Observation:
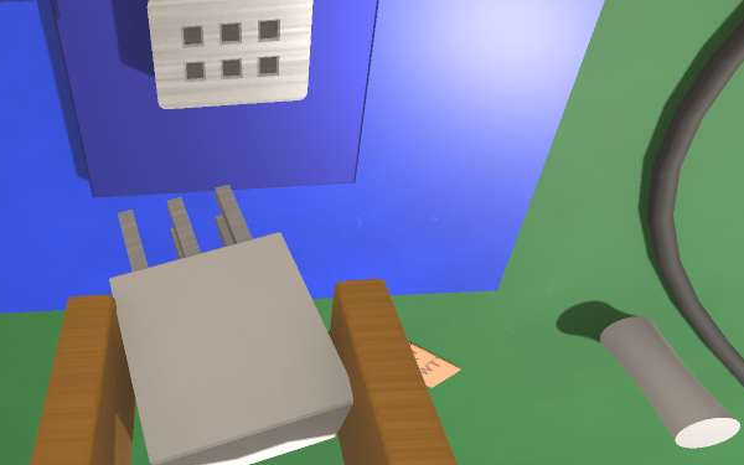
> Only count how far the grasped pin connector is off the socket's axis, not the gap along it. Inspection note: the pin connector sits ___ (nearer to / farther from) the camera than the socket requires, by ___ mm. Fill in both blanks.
Farther from, 11 mm
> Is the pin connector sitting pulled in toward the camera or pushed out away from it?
Pushed out away from the camera, 11 mm.
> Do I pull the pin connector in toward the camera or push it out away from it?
Pull it in toward the camera, 11 mm.
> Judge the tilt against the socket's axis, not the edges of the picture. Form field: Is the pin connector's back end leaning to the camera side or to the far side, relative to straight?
The back end leans 16.4° to the far side.
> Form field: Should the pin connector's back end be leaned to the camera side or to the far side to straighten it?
The back end should be leaned 16.4° to the camera side.
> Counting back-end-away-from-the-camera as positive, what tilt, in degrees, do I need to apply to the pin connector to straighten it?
-16.4 degrees
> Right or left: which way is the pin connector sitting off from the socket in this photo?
left
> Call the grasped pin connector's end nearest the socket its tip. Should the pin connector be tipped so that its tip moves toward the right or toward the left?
Its tip should move toward the right.
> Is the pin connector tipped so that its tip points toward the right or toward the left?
Its tip points toward the left.
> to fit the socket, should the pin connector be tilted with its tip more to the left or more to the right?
right
